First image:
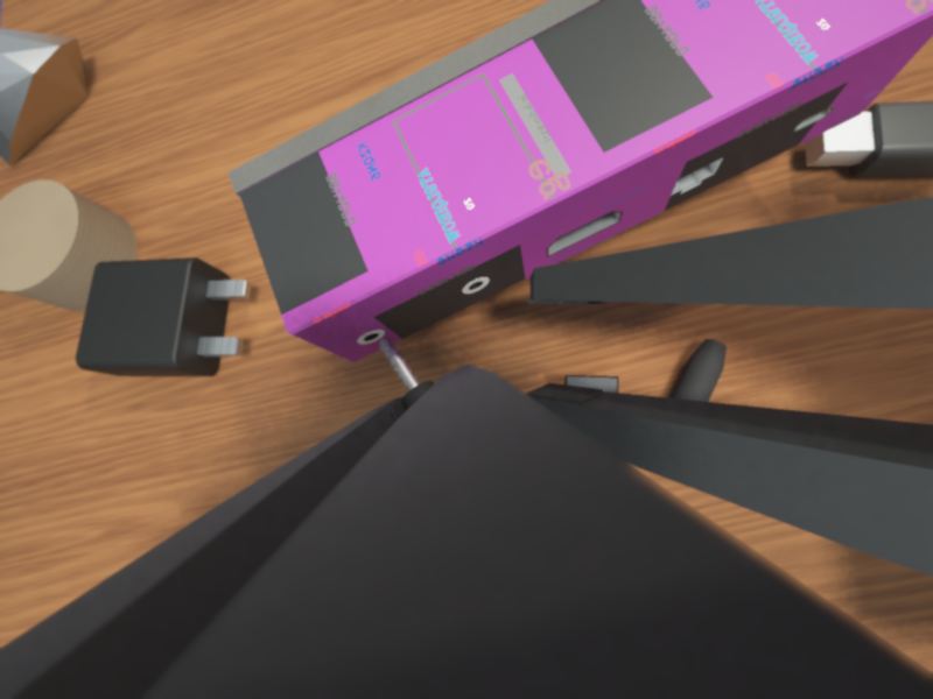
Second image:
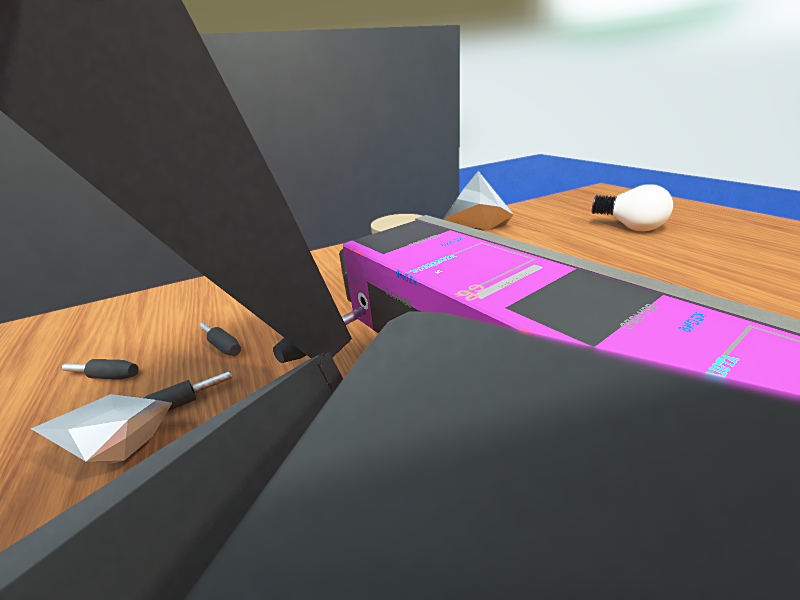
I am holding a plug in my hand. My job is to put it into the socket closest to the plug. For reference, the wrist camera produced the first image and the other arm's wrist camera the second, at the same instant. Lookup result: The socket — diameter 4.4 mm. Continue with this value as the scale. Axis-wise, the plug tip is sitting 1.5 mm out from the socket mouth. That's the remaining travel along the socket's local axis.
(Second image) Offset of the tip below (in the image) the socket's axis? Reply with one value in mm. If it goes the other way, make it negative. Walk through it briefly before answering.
Tip at [363, 310], socket at [363, 301]
Gap along the axis ≈ 1.5 mm
Pushed straight in, it lands at [366, 309]
Its miss has a component of 8.9 px toward the bottom of the picture
Scale that way ≈ 2.34 px/mm
Offset = 8.9 / 2.34 = 3.8 mm
So: +3.8

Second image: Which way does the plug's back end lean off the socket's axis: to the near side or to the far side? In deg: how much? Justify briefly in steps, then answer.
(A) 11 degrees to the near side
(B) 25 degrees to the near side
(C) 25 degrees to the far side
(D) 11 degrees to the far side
Tip at [363, 310]
30 mm back along its center line: [306, 340]
If it were straight, that would be at [299, 338]
The difference has a component of 4.2 px to the near side
At about 0.73 px/mm, that's 4.2 / 0.73 = 5.8 mm
Its back end leans asin(5.8 / 30) = 11° that way, so its tip points to the far side
So: A

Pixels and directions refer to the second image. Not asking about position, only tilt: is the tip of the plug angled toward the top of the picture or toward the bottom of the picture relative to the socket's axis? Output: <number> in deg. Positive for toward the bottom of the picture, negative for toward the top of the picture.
-3

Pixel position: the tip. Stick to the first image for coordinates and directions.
[383, 341]

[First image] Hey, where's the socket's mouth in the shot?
[371, 337]

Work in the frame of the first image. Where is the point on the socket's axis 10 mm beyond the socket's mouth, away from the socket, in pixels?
[384, 369]

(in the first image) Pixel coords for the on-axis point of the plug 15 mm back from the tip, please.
[411, 383]

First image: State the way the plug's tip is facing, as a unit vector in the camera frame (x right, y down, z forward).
[-0.56, -0.76, 0.33]

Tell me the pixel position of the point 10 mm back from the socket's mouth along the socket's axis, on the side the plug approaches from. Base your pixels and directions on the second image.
[343, 309]

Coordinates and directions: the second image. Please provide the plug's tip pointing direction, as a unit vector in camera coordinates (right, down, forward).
[0.66, -0.36, 0.65]

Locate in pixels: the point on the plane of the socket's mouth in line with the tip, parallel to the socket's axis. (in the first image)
[381, 336]
